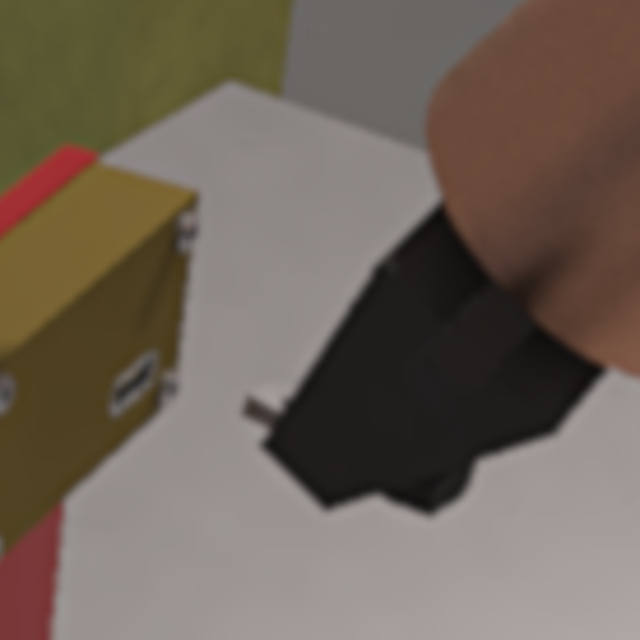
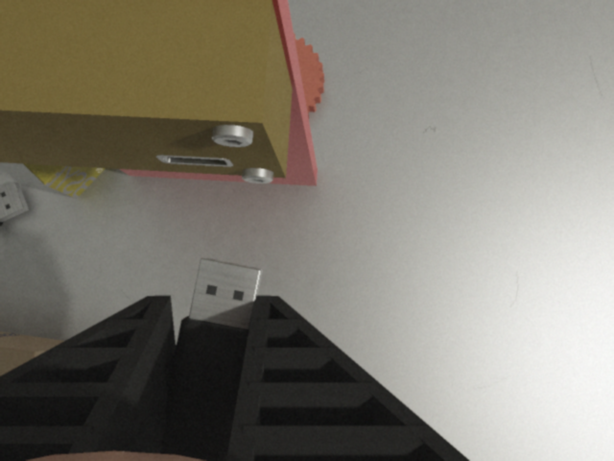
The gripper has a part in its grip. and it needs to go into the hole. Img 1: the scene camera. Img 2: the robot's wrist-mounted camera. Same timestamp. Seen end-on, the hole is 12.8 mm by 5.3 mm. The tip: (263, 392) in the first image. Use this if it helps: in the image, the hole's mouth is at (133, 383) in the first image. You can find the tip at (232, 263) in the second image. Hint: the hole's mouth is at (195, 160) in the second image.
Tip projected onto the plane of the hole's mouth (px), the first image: (159, 359)
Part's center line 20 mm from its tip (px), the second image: (212, 363)
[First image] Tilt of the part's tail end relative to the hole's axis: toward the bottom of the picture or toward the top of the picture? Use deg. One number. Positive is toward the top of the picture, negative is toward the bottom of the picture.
-8
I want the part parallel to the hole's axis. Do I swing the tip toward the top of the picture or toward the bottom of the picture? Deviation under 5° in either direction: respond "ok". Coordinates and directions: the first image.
Down
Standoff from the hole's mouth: 20 mm
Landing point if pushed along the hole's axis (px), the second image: (240, 163)
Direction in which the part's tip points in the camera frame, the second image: [0.19, -0.98, 0.03]
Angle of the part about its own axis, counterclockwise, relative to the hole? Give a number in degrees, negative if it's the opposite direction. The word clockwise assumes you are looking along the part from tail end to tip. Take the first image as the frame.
-3
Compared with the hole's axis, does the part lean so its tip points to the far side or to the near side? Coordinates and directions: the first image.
Far side
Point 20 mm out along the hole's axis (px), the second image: (186, 260)
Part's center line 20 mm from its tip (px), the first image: (360, 441)
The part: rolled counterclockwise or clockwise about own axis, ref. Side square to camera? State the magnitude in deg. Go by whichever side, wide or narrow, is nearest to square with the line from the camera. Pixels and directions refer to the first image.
Hard to tell from this view: probably between 13° counterclockwise and 44° counterclockwise. A closer look or another angle would help.
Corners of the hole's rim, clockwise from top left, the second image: (160, 156), (224, 159), (228, 165), (167, 162)
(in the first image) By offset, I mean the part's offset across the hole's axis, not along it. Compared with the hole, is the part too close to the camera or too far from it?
Too far
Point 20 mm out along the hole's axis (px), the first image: (237, 417)
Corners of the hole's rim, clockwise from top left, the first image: (116, 386), (153, 354), (150, 379), (114, 411)
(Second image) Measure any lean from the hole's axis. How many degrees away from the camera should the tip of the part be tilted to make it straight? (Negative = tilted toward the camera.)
6°
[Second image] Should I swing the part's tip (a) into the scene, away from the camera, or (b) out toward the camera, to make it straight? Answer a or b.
a
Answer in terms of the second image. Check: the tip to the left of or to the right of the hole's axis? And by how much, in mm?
9 mm right
